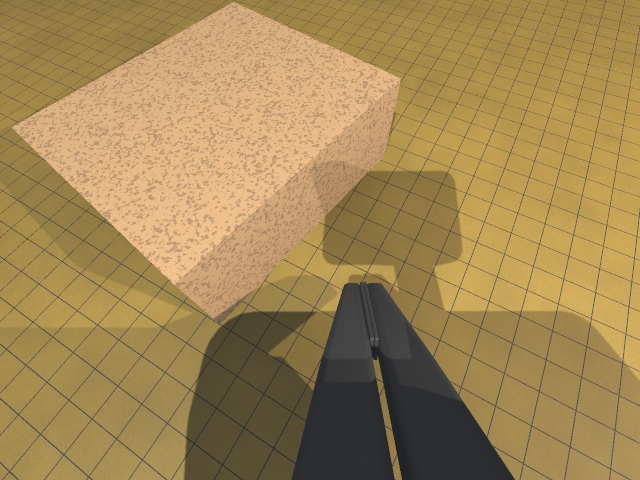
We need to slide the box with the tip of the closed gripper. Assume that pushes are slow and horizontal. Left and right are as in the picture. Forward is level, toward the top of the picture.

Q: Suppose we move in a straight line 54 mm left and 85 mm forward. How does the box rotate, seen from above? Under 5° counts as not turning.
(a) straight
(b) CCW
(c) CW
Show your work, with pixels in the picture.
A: The push goes from (362, 290) to (248, 136).
In the picture, it goes mostly up.
The center of mass is at (227, 143). Projected to the push's height, it's at (232, 154).
The push's line passes right of the center of mass.
Pushing up, right of the center of mass, turns it counterclockwise.
Answer: b
